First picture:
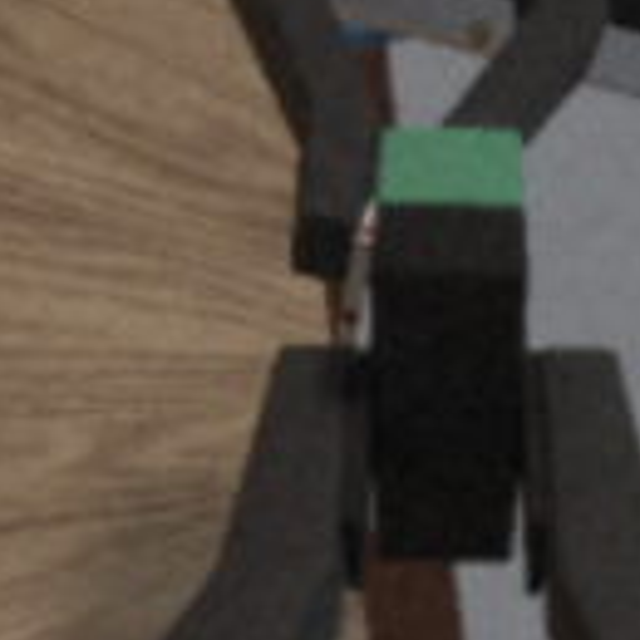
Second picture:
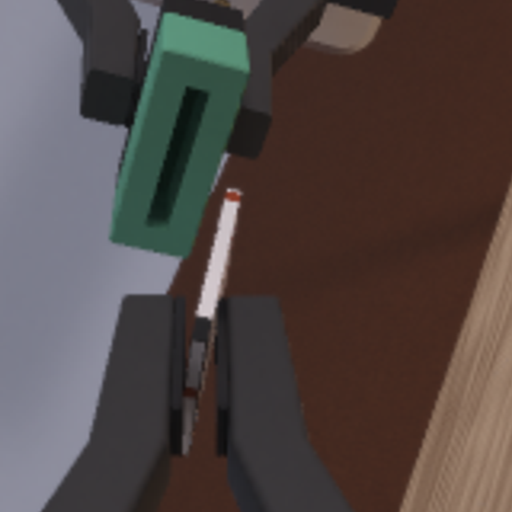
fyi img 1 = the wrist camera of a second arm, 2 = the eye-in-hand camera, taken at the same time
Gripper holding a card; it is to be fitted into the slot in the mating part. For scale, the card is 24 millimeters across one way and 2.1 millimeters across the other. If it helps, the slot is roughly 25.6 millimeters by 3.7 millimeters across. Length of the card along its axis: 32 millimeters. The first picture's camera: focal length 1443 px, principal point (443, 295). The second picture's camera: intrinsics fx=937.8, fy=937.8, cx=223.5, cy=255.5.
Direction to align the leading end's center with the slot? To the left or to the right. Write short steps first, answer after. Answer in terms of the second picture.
Leading end at (224, 248), slot at (175, 162)
Gap along the axis ≈ 4.2 mm
Pushed straight in, it lands at (224, 233)
Its miss has a component of 47.2 px to the right
Scale that way ≈ 6.29 px/mm
Offset = 47.2 / 6.29 = 7.5 mm
Final answer: left
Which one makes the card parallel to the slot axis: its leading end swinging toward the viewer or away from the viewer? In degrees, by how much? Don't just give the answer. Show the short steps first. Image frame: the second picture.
Leading end at (224, 248)
30 mm back along its center line: (192, 390)
If it were straight, that would be at (231, 377)
The difference has a component of 14.8 px away from the viewer
At about 5.45 px/mm, that's 14.8 / 5.45 = 2.7 mm
Its rear end leans asin(2.7 / 30) = 5° that way, so its leading end points toward the viewer
Final answer: away, 5 degrees
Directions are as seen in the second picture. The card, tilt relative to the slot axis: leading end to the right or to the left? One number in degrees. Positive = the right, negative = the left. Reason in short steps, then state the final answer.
Leading end at (224, 248)
30 mm back along its center line: (192, 390)
If it were straight, that would be at (231, 377)
The difference has a component of 39.0 px to the left
At about 7.43 px/mm, that's 39.0 / 7.43 = 5.2 mm
Its rear end leans asin(5.2 / 30) = 10° that way, so its leading end points to the right
Final answer: 10
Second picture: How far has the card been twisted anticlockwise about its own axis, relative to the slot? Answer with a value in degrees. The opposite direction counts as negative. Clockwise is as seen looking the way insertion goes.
9
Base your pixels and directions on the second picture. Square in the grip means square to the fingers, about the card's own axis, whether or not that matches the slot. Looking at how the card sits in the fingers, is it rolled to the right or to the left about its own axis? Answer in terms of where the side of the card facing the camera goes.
right
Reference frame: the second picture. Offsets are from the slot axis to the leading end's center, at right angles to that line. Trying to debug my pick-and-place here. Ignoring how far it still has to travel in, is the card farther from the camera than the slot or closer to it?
Farther
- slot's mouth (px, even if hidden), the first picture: (448, 276)
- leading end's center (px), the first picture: (348, 333)
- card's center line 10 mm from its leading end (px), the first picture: (366, 292)
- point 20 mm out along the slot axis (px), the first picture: (449, 177)
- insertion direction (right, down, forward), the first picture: [-0.01, 0.58, -0.81]
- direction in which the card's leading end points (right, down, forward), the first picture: [-0.15, 0.46, -0.87]
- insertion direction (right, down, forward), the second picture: [-0.03, -0.58, 0.81]
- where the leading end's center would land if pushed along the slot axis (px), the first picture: (345, 357)
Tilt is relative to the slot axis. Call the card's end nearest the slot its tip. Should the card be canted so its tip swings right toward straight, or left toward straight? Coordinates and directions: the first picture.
Right
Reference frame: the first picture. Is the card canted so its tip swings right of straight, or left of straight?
Left
